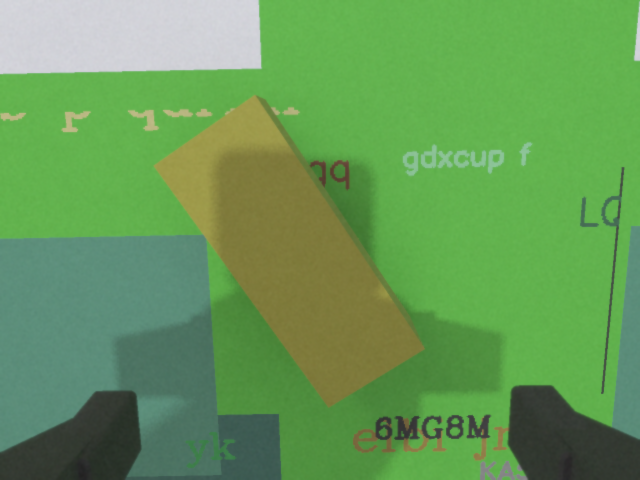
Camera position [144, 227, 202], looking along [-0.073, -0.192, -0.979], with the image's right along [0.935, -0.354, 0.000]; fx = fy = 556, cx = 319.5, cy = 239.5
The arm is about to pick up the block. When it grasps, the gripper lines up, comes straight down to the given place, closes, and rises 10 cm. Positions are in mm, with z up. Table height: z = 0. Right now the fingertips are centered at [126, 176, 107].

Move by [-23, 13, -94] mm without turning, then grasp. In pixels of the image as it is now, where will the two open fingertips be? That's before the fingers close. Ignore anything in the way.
[149, 270] and [346, 267]

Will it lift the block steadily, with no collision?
No

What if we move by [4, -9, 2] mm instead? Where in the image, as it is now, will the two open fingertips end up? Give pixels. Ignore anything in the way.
[174, 461] and [545, 456]

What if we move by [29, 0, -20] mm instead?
[288, 331] and [605, 327]

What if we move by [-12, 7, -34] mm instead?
[128, 341] and [409, 338]
